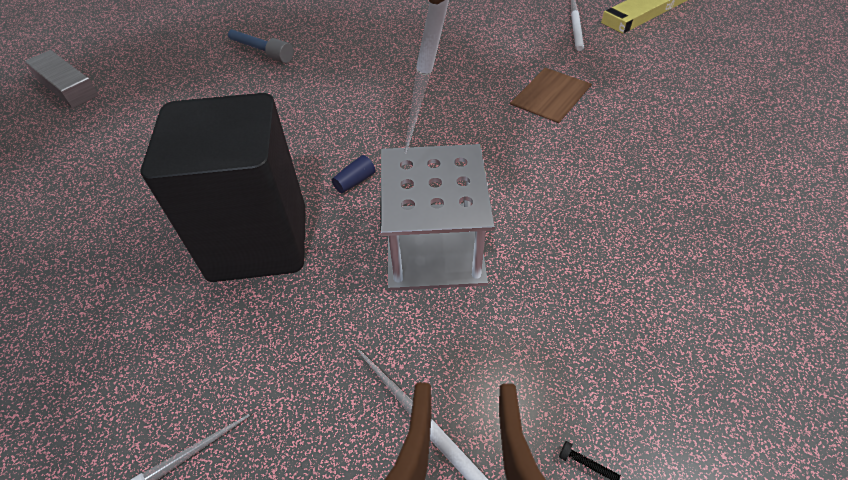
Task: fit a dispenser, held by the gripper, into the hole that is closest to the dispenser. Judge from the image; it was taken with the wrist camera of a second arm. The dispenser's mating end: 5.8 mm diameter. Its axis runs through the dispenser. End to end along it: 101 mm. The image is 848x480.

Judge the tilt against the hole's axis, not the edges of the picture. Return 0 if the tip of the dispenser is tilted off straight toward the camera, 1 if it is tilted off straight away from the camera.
1
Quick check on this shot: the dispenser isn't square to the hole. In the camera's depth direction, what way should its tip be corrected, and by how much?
Toward the camera, 4°
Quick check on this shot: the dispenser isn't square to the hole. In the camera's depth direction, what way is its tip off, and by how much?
Away from the camera, 4°
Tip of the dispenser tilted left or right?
Left
